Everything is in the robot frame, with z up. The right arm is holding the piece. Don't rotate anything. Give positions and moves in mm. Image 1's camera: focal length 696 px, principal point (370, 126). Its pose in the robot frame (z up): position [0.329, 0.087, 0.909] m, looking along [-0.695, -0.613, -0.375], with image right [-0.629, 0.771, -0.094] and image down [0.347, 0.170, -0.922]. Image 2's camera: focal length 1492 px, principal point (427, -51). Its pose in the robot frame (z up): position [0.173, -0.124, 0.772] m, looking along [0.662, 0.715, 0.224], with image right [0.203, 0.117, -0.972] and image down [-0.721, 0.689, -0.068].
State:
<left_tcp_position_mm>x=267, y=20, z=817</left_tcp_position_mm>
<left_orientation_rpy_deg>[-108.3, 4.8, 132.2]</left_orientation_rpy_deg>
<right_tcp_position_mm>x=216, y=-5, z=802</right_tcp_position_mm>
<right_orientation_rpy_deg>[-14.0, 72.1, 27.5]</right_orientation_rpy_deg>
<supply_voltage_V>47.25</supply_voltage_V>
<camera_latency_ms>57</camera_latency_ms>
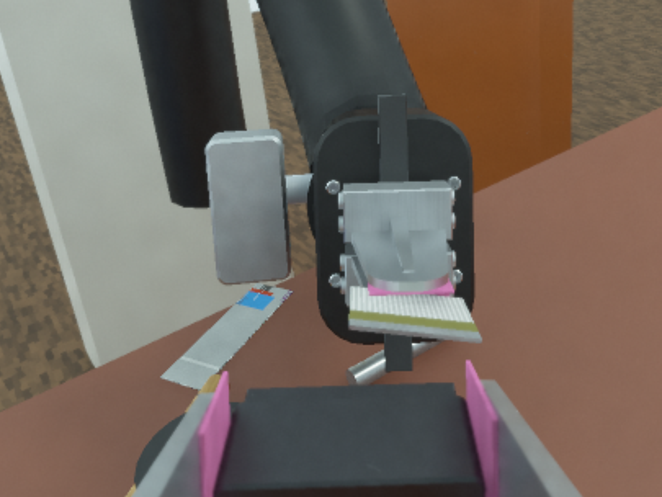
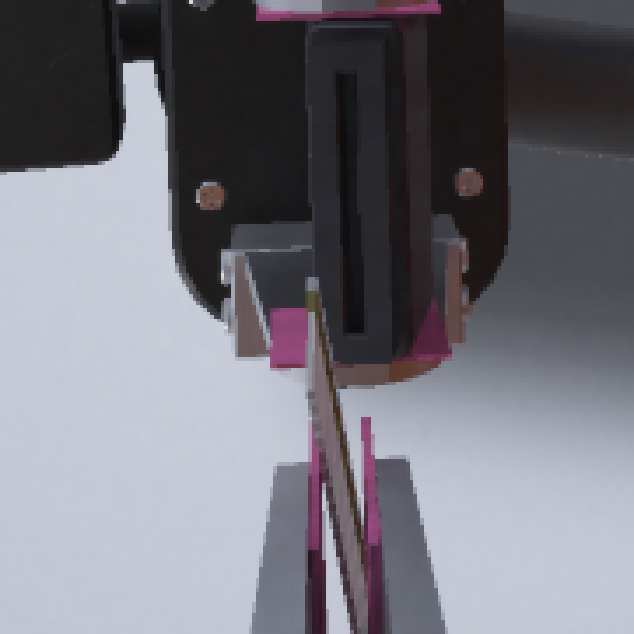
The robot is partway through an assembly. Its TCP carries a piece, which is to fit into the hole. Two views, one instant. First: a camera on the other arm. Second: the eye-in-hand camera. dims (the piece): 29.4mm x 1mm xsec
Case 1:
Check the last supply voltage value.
47.25 V

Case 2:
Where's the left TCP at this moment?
x=267, y=20, z=817

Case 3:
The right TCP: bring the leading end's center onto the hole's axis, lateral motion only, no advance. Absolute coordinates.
x=224, y=-15, z=807
